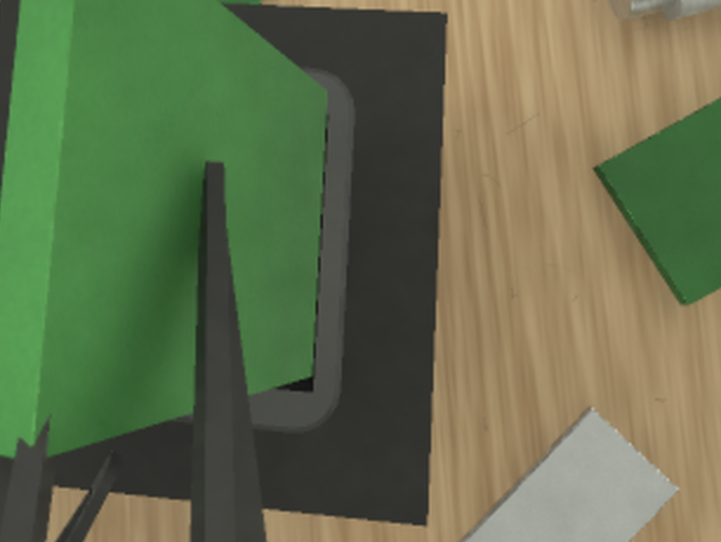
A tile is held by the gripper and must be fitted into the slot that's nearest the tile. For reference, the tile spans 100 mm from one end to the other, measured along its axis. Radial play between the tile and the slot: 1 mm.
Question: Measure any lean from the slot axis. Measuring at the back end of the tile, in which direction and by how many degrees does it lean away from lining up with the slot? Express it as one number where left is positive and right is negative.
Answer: +18°

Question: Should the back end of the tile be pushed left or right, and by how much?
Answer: Right, 18°

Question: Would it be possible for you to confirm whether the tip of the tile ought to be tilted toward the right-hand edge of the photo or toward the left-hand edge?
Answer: It ought to be tilted toward the left-hand edge.

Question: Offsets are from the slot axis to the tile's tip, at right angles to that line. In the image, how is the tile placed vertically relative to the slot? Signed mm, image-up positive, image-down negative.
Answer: +3.6 mm

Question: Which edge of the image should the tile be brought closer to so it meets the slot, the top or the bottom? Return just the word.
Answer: bottom

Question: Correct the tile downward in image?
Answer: Yes
